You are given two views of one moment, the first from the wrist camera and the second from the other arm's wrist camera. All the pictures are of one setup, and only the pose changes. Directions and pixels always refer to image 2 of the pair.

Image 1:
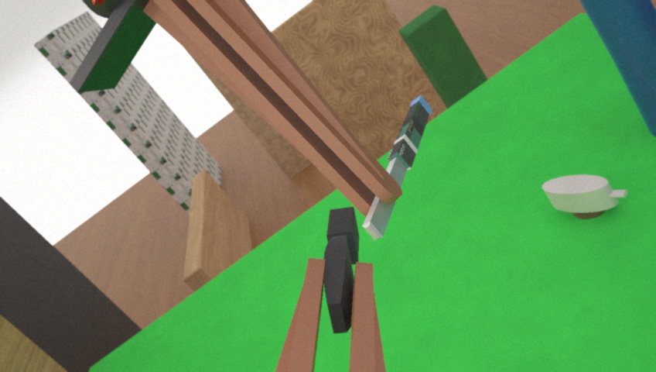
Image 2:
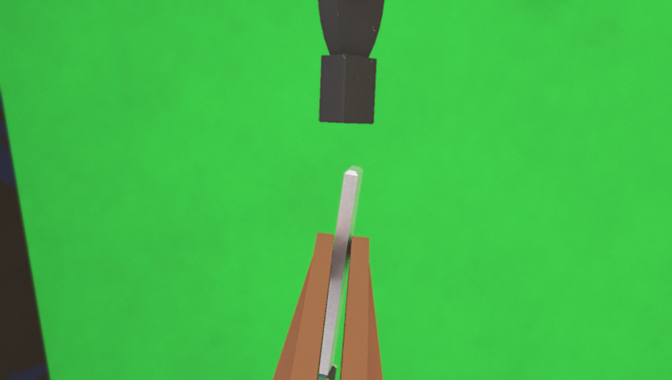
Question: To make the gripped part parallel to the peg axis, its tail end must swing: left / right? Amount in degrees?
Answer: Right, 6°
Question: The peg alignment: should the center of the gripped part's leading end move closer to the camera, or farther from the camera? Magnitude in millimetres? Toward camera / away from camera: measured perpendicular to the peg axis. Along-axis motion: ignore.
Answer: Farther, 10.8 mm
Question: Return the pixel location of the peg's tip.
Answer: x=354, y=168
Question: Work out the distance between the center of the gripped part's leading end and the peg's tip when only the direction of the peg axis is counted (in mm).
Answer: 12.6 mm

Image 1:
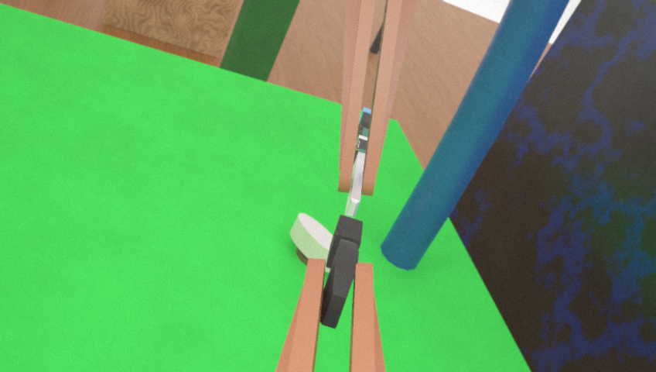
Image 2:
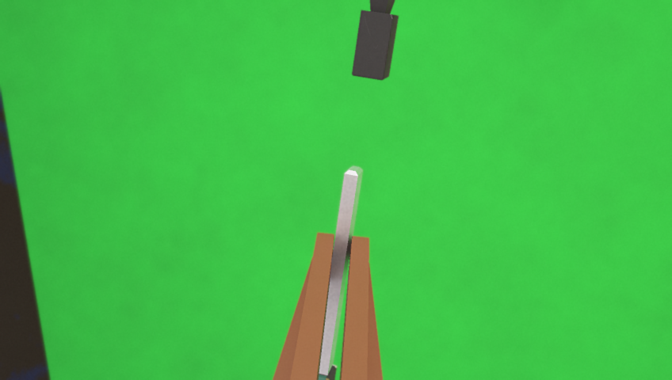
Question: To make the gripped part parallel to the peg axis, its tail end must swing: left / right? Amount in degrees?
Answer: 0°
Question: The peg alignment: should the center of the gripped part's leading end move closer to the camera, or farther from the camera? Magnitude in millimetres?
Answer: Farther, 1.1 mm
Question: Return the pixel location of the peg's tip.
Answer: x=354, y=168
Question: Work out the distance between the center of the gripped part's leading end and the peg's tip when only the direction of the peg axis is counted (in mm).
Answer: 22.6 mm

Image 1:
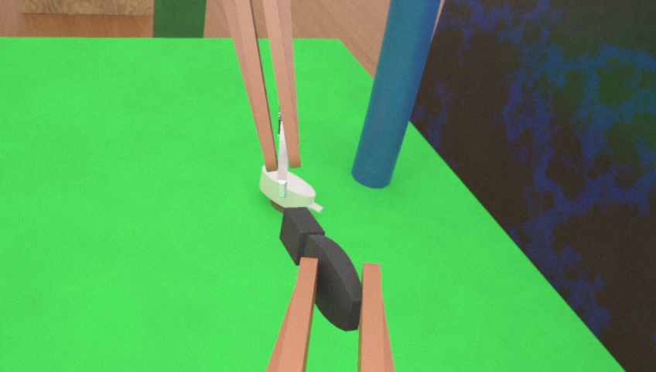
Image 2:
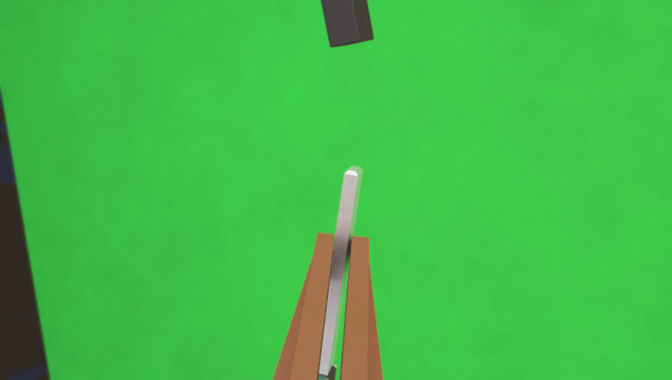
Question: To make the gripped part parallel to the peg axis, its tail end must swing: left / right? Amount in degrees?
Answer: Right, 19°
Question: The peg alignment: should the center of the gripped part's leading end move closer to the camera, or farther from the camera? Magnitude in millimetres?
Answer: Farther, 4.2 mm
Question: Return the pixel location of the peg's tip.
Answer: x=354, y=168
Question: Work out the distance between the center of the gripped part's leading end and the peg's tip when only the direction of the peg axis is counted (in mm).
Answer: 29.5 mm

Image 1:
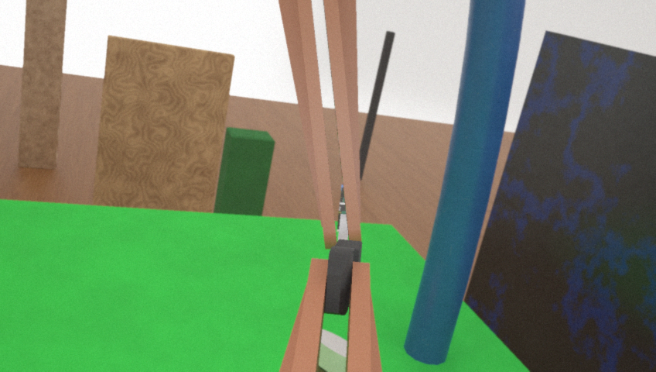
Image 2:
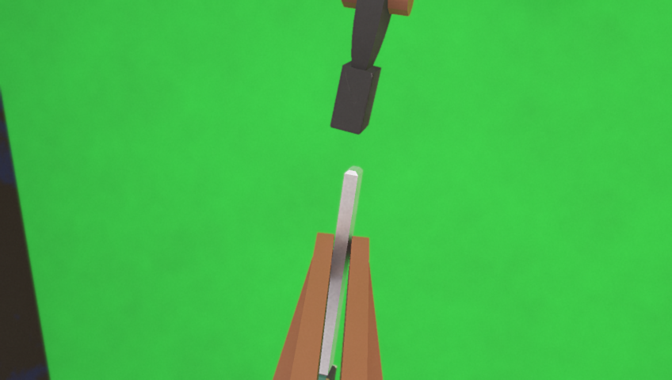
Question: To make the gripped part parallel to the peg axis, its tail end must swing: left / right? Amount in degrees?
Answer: Left, 4°
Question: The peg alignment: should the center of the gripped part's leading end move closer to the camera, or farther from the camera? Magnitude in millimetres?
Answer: Farther, 2.0 mm
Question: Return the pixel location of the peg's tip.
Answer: x=354, y=168
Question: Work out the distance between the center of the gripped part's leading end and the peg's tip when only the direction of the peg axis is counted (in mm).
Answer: 10.4 mm
